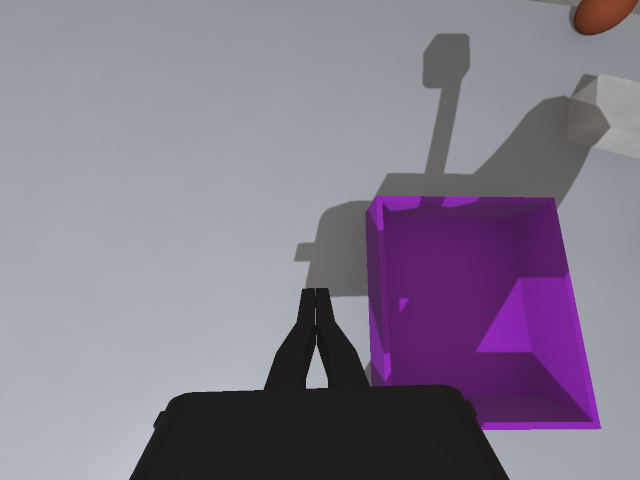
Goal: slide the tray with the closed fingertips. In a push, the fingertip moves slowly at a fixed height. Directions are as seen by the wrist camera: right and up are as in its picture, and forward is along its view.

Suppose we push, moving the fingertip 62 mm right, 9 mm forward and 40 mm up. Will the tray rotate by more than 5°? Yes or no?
Yes

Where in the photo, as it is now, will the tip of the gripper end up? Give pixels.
(402, 240)
